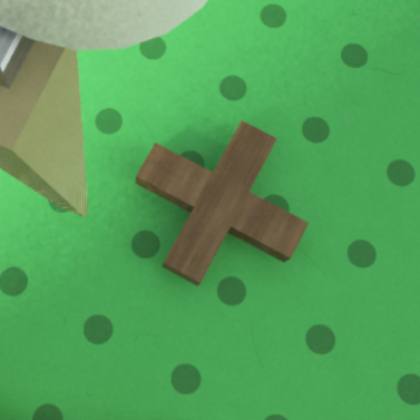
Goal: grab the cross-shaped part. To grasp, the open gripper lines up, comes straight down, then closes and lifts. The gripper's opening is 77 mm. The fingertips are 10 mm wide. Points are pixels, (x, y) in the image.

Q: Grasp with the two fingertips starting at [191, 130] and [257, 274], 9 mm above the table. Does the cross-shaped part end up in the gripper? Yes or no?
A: Yes
